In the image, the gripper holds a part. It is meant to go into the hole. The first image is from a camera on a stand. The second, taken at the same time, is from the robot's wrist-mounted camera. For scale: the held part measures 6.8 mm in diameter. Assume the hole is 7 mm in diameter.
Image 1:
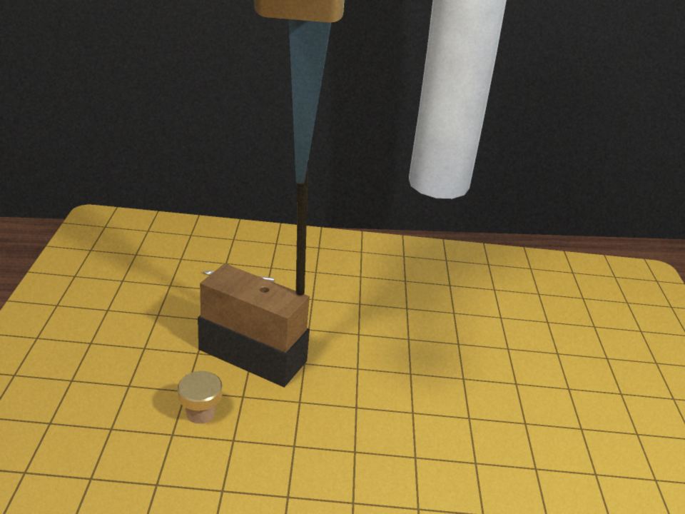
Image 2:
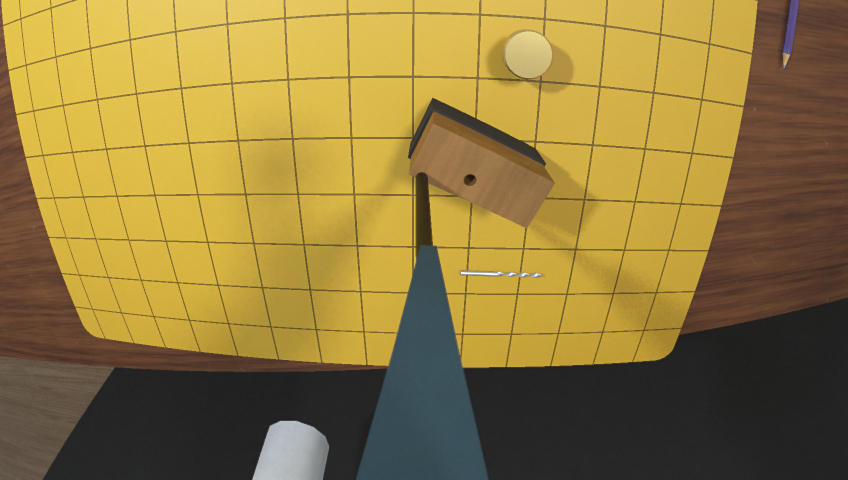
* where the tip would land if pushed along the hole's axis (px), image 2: (421, 177)
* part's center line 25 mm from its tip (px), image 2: (422, 194)
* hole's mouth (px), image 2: (470, 180)
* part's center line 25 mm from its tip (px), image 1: (300, 265)
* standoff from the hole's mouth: 1 mm
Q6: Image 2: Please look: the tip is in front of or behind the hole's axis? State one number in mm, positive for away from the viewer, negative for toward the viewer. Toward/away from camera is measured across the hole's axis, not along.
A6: -4
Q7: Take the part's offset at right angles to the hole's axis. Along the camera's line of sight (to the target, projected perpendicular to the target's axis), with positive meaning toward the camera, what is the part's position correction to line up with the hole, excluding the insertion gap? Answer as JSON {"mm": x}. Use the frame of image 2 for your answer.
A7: {"mm": -4}
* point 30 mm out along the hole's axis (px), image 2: (474, 202)
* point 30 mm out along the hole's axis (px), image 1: (265, 256)
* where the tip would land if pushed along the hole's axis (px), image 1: (300, 294)
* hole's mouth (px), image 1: (264, 289)
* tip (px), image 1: (300, 292)
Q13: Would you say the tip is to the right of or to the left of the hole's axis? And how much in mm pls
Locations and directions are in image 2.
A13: 27 mm left
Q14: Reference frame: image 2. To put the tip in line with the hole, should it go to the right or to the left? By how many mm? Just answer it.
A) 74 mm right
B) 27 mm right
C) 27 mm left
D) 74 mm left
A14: B
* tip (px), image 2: (421, 178)
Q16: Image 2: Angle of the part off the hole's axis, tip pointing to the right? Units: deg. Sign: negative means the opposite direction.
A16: -2
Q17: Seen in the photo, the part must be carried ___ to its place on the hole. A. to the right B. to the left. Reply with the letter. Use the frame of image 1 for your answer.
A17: B
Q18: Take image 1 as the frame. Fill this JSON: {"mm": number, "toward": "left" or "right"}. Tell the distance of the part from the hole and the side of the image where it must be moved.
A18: {"mm": 27, "toward": "left"}
